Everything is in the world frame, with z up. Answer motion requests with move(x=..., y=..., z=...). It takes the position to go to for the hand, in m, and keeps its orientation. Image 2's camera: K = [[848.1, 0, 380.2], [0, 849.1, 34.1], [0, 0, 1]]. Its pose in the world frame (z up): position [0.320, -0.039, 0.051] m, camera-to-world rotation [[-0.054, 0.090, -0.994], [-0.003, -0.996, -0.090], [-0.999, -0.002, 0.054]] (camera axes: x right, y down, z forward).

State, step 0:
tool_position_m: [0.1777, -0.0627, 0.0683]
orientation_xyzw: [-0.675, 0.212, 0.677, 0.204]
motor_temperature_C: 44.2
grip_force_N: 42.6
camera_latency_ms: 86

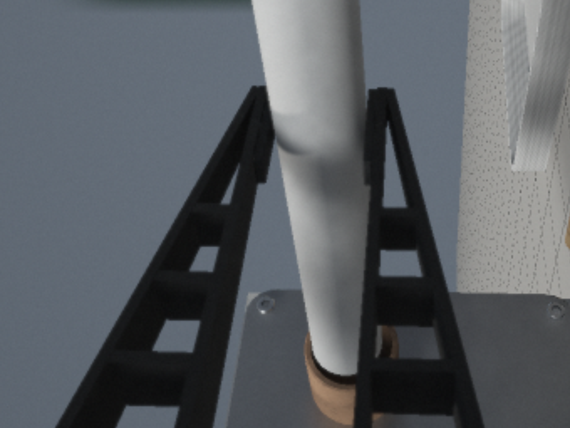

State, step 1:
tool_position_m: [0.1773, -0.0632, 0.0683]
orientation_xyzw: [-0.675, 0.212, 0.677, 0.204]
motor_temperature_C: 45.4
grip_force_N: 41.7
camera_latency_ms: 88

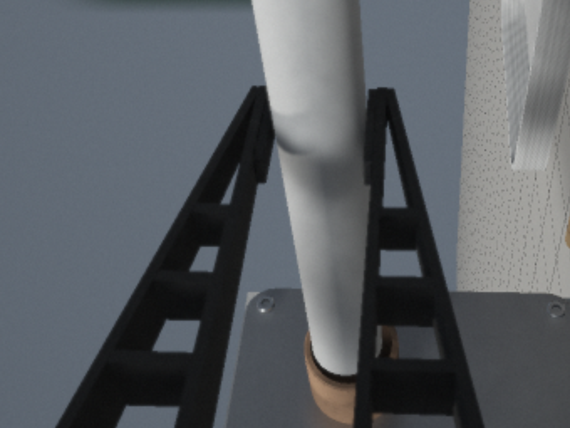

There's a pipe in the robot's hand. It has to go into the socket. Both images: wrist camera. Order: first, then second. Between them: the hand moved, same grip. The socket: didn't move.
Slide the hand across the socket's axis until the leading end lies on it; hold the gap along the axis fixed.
move(x=0.1773, y=-0.0632, z=0.0675)
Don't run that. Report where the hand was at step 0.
[0.1777, -0.0627, 0.0683]
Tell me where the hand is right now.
[0.1773, -0.0632, 0.0683]
